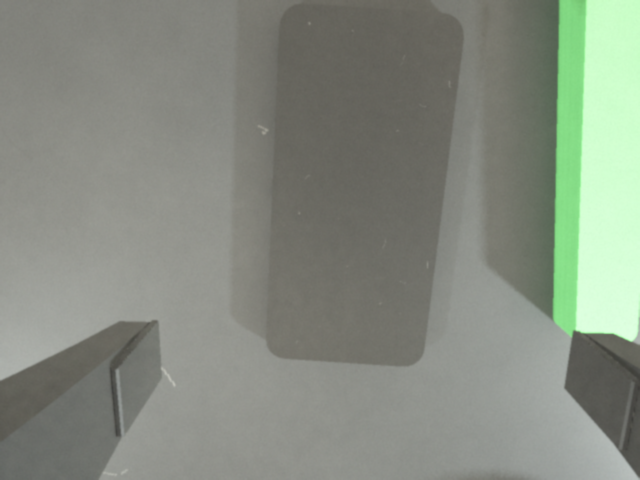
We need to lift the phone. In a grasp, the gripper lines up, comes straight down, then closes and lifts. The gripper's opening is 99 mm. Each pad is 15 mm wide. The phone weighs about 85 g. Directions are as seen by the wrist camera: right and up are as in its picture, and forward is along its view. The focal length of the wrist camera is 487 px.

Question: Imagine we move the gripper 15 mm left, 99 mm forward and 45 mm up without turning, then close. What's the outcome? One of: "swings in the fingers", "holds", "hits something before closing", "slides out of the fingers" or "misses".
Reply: hits something before closing

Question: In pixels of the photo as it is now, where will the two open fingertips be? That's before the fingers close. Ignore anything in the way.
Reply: (200, 198) and (421, 203)

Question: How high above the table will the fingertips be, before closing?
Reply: 3 mm

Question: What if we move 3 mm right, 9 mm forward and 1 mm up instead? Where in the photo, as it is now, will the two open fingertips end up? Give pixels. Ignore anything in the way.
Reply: (185, 337) and (562, 346)

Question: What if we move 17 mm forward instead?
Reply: (181, 335) and (535, 343)

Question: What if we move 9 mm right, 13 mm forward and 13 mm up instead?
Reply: (210, 288) and (577, 297)
